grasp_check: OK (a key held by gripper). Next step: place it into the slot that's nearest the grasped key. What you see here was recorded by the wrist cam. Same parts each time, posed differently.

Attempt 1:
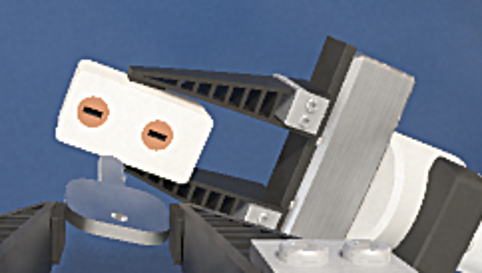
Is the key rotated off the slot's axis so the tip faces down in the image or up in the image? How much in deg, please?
0 degrees
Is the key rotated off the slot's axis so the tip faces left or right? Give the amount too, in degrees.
0 degrees
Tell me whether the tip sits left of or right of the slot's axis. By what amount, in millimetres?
5.2 mm right
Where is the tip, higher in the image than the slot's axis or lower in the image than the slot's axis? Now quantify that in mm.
3.1 mm higher
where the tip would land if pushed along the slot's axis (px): [105, 104]
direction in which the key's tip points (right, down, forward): [-0.06, -0.40, 0.91]
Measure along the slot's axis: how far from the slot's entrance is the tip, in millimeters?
Can't tell exactly when looking along the axis: about 54 to 81 mm. A look from the side would settle it.

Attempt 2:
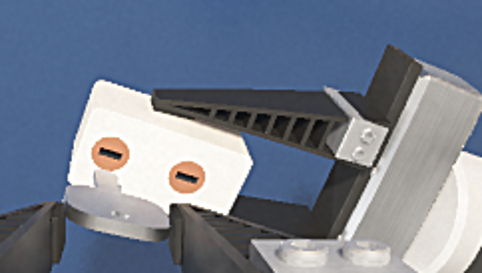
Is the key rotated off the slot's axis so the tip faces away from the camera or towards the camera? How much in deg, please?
14 degrees away
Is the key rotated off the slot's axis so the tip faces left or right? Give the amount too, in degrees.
5 degrees left
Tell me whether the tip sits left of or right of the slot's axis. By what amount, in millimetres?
1.5 mm left
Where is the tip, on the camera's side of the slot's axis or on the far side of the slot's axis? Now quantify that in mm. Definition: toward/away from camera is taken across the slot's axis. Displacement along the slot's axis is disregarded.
6.2 mm to the camera's side
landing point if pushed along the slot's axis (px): [106, 137]
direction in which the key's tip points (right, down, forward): [-0.11, -0.30, 0.95]
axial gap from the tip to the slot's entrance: 26.7 mm

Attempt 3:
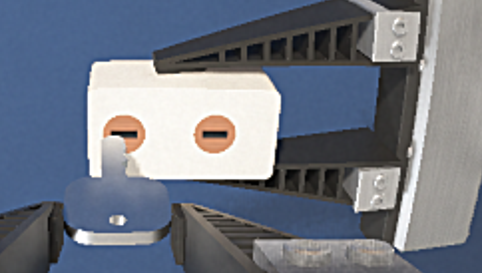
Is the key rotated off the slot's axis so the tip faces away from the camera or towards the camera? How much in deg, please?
2 degrees towards
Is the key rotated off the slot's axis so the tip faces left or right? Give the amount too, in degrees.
2 degrees left
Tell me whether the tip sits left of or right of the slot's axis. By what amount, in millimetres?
3.1 mm left
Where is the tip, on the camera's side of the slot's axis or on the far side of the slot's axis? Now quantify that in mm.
2.6 mm to the camera's side
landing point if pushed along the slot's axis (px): [114, 126]
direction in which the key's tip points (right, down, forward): [-0.04, -0.54, 0.84]
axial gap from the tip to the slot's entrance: 9.1 mm

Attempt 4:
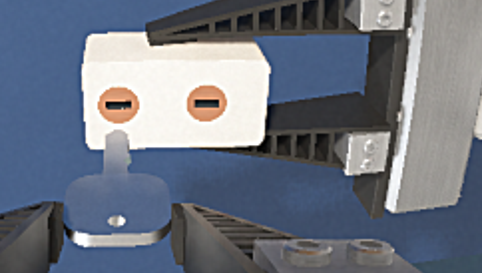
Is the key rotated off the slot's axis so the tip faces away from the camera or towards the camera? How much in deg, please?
0 degrees
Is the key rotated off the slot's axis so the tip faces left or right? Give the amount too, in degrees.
0 degrees
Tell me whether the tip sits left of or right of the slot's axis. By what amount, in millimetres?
0.1 mm left
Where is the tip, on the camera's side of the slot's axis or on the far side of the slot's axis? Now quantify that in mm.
0.2 mm to the camera's side
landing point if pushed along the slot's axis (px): [118, 104]
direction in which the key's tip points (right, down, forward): [-0.01, -0.58, 0.82]
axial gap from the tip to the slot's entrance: 19.9 mm

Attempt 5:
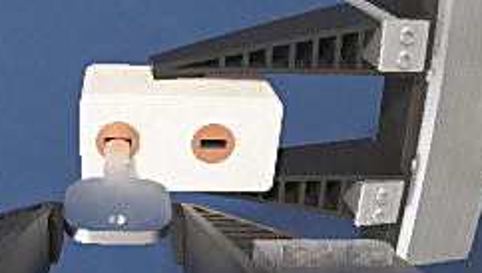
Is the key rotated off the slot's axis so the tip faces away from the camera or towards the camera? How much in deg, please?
0 degrees
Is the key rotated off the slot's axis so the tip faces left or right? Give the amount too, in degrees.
0 degrees
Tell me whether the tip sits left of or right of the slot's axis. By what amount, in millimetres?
0.0 mm
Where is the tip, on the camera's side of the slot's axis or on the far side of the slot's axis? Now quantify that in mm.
0.0 mm
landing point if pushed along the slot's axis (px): [118, 142]
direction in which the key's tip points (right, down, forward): [-0.01, -0.52, 0.86]
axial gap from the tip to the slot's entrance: 0.1 mm
